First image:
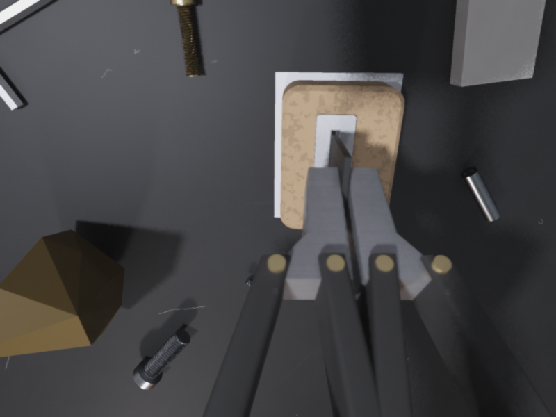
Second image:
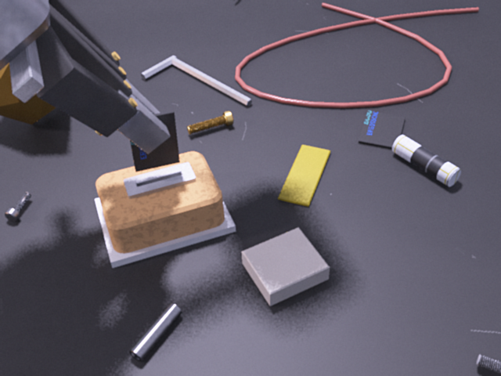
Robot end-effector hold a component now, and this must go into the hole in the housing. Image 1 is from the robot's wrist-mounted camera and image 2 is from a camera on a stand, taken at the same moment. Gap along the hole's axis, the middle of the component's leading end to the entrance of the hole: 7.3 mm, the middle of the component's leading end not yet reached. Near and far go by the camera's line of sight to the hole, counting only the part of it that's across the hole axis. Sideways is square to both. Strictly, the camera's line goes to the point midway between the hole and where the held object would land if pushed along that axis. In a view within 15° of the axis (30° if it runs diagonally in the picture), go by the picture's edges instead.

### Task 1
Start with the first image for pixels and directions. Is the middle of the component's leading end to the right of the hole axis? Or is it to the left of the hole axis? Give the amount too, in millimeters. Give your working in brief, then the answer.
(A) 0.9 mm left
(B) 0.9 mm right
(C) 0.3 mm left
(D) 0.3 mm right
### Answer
Leading end at (332, 166), hole at (333, 161)
Gap along the axis ≈ 7.3 mm
Pushed straight in, it lands at (330, 160)
Its miss has a component of 2.4 px to the left
Scale that way ≈ 2.53 px/mm
Offset = 2.4 / 2.53 = 0.9 mm
So: A
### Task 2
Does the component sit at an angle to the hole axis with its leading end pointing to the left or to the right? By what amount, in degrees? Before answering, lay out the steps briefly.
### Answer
Leading end at (332, 166)
30 mm back along its center line: (343, 193)
If it were straight, that would be at (342, 197)
The difference has a component of 1.9 px to the right
At about 3.27 px/mm, that's 1.9 / 3.27 = 0.6 mm
Its tail end leans asin(0.6 / 30) = 1° that way, so its leading end points to the left
So: 1° left
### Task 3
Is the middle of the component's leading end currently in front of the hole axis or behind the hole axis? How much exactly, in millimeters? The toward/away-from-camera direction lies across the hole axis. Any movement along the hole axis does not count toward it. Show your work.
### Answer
The first image: leading end at (332, 166), hole at (333, 161)
The second image: leading end at (157, 166), hole at (159, 178)
Let g be the gap along the axis, d the offset away from the first image's camera, and s the offset to the right in the first image
s ≈ -0.9 mm
In the first image it looks 1.5 mm out along the axis: 0.33 g + 0.94 d + 0.01 s = 1.5
In the second image it looks 6.5 mm out along the axis: 0.78 g - 0.3 d - 0.55 s = 6.5
Solving: g = 7.3 mm, d = -1.0 mm
So: 1.0 mm in front
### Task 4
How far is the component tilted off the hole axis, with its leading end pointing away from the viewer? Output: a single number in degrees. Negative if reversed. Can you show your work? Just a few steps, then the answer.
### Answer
Leading end at (332, 166)
30 mm back along its center line: (343, 193)
If it were straight, that would be at (342, 197)
The difference has a component of 3.6 px toward the viewer
At about 2.93 px/mm, that's 3.6 / 2.93 = 1.2 mm
Its tail end leans asin(1.2 / 30) = 2° that way, so its leading end points away from the viewer
So: 2
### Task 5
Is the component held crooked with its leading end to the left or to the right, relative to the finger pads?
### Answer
Right
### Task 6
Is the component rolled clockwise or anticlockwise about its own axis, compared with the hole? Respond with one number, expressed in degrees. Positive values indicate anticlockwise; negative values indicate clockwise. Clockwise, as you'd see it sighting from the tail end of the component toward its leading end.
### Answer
-1
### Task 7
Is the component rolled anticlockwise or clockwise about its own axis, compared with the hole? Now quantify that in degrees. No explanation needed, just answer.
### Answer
1° clockwise
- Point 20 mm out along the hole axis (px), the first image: (339, 179)
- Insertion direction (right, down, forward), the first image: [0.02, -0.43, 0.90]
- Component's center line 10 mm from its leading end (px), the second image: (155, 151)
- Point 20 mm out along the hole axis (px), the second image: (153, 149)
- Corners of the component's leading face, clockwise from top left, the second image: (135, 170), (179, 160), (180, 162), (135, 172)
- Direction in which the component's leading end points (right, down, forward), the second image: [0.02, 0.76, 0.64]
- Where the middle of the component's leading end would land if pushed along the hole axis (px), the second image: (159, 177)
